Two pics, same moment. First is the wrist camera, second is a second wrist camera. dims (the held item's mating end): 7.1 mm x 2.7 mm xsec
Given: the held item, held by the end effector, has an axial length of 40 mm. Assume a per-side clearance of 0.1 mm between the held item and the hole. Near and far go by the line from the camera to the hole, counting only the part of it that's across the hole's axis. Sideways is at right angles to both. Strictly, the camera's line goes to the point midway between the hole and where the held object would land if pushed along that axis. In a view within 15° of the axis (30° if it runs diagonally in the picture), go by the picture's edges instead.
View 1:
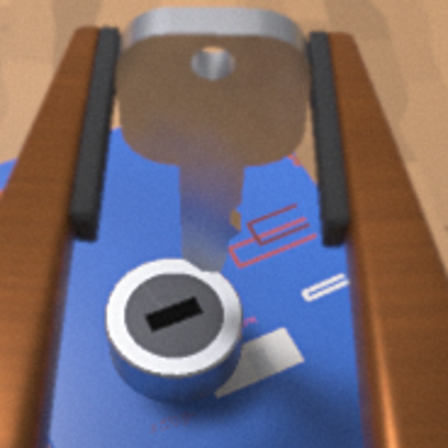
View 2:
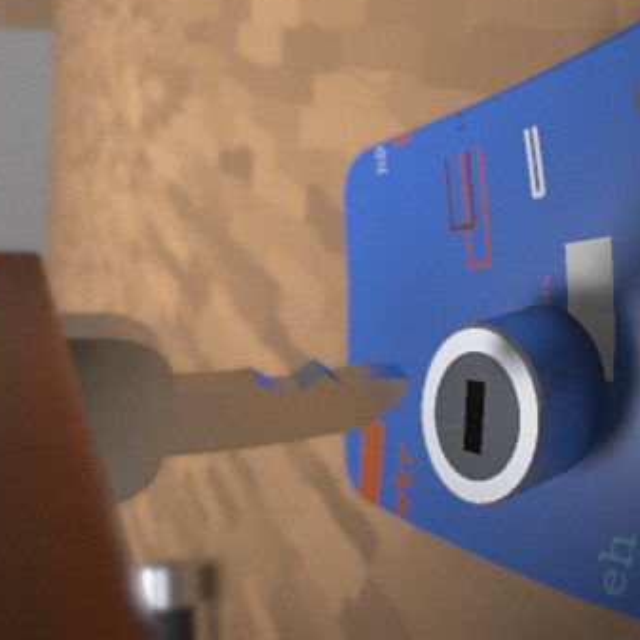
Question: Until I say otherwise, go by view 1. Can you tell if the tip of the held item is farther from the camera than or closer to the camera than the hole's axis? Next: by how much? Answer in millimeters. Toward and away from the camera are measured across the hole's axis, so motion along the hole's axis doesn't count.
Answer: 2.7 mm farther
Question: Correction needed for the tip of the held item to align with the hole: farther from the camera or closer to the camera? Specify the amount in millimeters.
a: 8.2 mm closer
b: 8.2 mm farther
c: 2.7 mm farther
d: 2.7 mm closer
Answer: d
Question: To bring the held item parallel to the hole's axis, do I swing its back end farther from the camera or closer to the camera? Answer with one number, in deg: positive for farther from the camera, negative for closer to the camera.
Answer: -1
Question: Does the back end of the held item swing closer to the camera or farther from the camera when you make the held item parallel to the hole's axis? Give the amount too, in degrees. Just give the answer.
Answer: 1° closer
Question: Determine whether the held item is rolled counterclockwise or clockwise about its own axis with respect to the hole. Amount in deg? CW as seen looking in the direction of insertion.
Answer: 26° clockwise
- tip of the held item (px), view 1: (211, 263)
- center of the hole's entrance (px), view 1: (173, 314)
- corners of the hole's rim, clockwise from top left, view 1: (143, 315), (195, 296), (204, 313), (152, 332)
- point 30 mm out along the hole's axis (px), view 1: (167, 177)
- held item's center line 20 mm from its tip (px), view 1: (212, 161)
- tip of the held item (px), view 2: (400, 380)
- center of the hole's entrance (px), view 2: (474, 417)
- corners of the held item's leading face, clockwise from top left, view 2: (396, 363), (410, 379), (404, 398), (390, 382)
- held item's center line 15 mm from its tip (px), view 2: (241, 408)
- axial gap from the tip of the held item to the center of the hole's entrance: 8.6 mm
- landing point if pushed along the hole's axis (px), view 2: (473, 360)
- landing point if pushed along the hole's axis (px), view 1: (211, 296)
